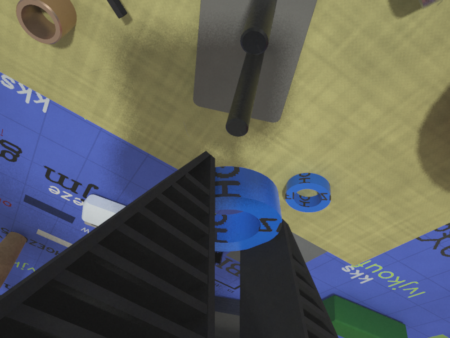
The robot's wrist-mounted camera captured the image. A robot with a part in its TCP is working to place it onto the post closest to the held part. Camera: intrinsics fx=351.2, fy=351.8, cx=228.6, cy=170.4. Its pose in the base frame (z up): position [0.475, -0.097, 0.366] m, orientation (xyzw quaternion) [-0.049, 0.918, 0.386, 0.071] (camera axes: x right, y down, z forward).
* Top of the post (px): (236, 129)
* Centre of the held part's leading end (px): (225, 198)
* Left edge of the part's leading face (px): (173, 195)
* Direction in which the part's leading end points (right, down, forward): [-0.03, -0.79, 0.61]
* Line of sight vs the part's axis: 56.6°
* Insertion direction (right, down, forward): [0.17, -0.70, 0.69]
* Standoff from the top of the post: 31.6 mm
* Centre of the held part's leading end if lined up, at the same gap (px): (218, 201)
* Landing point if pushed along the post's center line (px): (242, 125)
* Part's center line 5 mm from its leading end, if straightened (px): (222, 212)
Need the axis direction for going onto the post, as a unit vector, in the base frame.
[0.00, 0.00, -1.00]
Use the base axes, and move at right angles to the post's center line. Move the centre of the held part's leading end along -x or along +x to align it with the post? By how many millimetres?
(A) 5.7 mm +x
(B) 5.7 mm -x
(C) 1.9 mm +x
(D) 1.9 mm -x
C
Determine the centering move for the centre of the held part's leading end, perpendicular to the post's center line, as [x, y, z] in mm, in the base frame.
[1.9, 1.9, 0.0]
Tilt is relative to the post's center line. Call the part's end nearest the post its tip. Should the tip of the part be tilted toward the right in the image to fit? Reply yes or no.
yes
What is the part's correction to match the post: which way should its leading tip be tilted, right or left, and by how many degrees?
Right, 12.2 degrees
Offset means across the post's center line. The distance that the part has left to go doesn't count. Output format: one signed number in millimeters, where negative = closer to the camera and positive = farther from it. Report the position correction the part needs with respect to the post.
2.2
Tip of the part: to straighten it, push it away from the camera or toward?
Away
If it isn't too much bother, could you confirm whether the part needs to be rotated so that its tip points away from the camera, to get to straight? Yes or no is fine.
Yes
